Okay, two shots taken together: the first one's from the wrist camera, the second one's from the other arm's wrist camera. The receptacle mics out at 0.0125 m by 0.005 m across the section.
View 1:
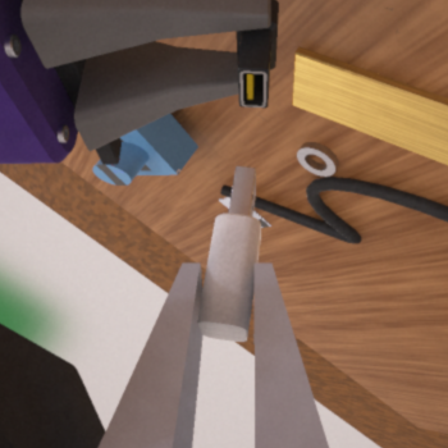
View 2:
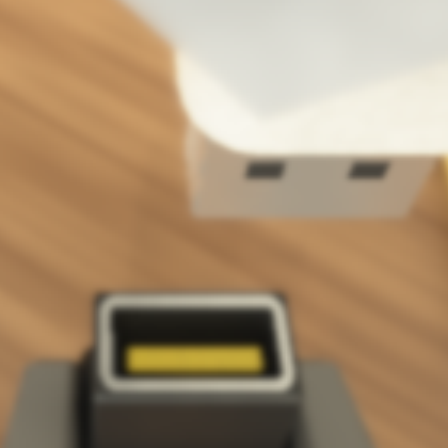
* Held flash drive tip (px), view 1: (246, 179)
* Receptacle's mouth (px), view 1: (253, 90)
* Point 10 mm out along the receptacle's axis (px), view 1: (250, 123)
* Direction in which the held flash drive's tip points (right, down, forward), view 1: [0.13, -0.85, 0.51]
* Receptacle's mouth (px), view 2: (194, 341)
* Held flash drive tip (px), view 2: (292, 178)
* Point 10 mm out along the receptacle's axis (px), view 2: (205, 279)
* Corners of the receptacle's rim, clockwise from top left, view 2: (109, 305), (273, 305), (285, 380), (110, 380)
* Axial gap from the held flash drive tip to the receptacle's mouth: 22.9 mm
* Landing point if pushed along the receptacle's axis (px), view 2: (248, 344)
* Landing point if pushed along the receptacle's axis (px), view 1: (252, 99)
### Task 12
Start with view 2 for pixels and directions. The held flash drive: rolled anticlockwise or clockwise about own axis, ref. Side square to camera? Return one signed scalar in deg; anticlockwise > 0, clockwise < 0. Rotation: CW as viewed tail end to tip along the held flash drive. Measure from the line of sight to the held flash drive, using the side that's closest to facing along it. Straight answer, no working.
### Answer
26
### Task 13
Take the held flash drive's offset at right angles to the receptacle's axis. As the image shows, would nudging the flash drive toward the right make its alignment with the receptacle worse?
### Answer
Yes
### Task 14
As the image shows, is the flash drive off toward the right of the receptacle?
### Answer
Yes
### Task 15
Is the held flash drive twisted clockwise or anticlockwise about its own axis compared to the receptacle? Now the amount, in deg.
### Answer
0 degrees
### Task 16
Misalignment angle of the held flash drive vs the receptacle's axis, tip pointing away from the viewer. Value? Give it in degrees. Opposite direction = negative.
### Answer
4
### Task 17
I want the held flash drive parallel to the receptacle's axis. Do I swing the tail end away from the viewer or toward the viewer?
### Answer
Away
